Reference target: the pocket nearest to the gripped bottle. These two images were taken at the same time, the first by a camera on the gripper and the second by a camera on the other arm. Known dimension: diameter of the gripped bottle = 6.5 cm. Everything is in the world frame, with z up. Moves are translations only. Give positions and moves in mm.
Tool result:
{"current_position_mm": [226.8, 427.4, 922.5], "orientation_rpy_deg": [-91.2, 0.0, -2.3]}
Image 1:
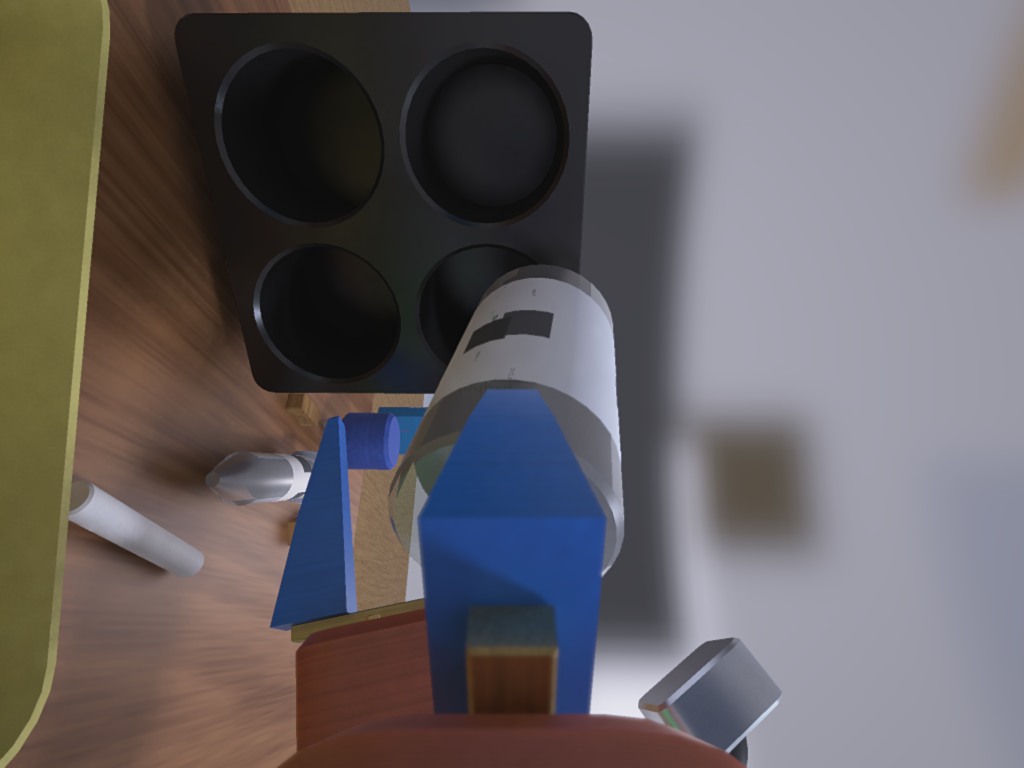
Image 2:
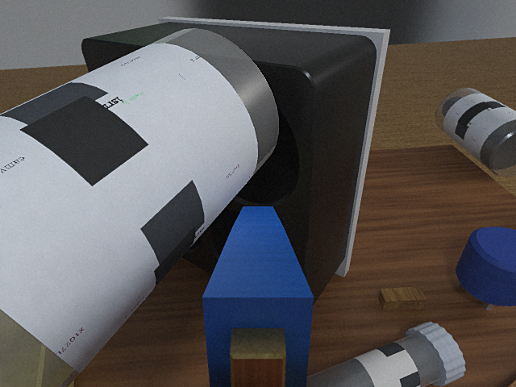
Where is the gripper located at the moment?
[226.8, 427.4, 922.5]
